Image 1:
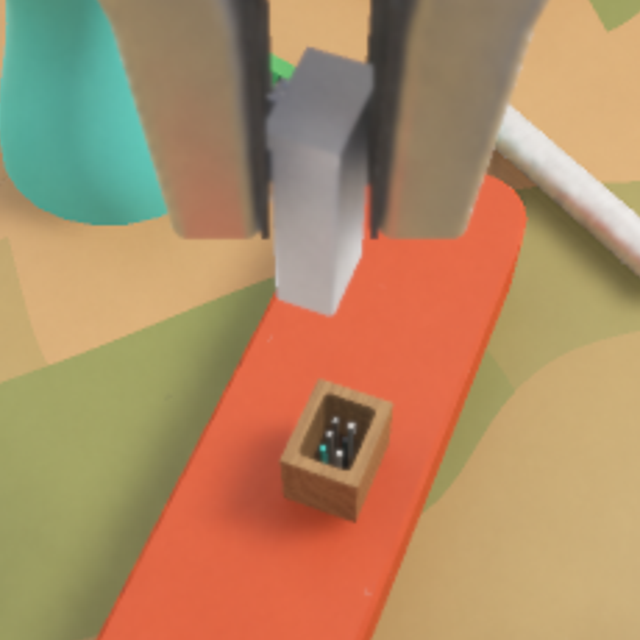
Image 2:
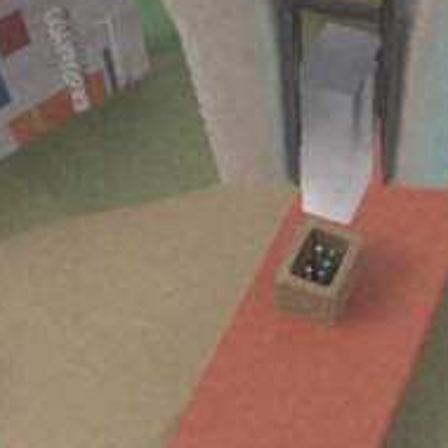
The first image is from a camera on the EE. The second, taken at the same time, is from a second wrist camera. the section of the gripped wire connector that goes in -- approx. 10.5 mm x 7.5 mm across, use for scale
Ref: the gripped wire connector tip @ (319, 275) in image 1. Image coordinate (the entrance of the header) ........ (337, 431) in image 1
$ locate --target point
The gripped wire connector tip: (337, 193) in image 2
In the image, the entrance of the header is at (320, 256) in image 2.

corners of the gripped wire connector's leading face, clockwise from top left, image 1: (306, 234), (362, 252), (332, 318), (274, 299)
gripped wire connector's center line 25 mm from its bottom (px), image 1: (322, 123)
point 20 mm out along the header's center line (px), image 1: (338, 354)
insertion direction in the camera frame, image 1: [0.02, 0.43, 0.90]
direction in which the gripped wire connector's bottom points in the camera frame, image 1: [0.00, 0.40, 0.92]
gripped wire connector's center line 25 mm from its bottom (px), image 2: (339, 75)
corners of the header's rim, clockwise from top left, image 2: (311, 226), (352, 240), (329, 288), (287, 273)
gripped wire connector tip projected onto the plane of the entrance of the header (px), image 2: (332, 285)
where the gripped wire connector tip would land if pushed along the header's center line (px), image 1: (321, 396)
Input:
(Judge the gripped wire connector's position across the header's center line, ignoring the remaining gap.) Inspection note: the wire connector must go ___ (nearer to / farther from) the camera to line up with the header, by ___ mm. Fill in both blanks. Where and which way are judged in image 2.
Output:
Farther from, 5.9 mm
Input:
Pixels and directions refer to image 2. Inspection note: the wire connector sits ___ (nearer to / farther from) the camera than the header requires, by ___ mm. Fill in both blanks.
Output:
Nearer to, 5.9 mm
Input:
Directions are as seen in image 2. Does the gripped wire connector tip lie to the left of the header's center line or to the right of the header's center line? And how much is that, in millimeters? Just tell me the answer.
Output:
right, 2.5 mm
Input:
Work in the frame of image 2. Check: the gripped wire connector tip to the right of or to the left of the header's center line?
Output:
right
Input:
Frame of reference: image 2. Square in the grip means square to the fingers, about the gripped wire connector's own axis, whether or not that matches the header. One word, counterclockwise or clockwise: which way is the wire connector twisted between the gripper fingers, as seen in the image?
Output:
clockwise
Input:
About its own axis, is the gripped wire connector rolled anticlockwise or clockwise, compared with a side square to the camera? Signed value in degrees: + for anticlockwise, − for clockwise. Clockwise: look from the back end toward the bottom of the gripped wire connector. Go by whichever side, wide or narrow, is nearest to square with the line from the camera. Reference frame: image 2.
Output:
-21
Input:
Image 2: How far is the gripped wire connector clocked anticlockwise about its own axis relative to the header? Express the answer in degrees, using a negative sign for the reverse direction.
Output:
1
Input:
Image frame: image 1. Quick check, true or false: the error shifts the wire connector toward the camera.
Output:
False
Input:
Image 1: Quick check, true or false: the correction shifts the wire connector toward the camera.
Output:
True
